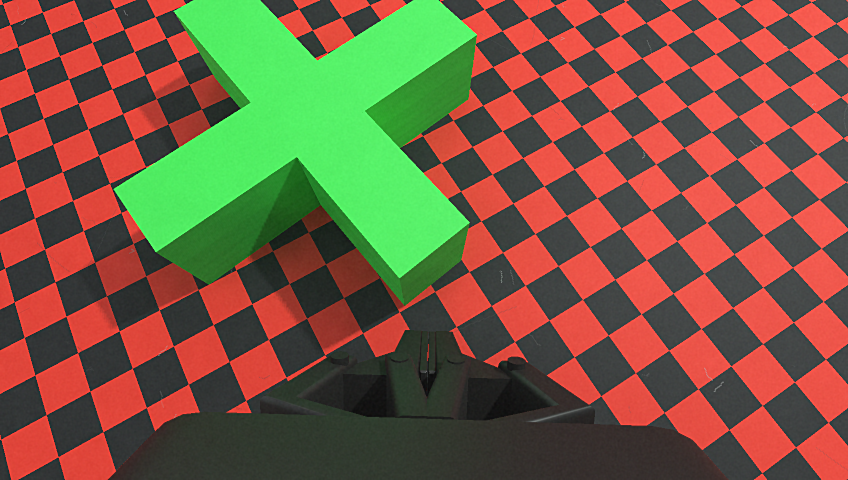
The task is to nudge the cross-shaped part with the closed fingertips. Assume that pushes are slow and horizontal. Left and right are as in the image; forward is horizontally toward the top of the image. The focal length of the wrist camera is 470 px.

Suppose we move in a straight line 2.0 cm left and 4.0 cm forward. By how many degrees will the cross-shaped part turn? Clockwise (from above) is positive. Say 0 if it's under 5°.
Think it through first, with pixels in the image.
The push goes from [427, 363] to [368, 242].
In the image, it goes mostly up.
The center of mass is at [319, 137]. Projected to the push's height, it's at [323, 148].
The push's line passes through the center of mass.
Pushing up, through the center of mass, slides it with almost no turn.
Answer: 0

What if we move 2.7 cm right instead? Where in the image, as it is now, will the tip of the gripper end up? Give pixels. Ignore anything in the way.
[514, 363]

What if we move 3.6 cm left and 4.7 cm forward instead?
[323, 222]
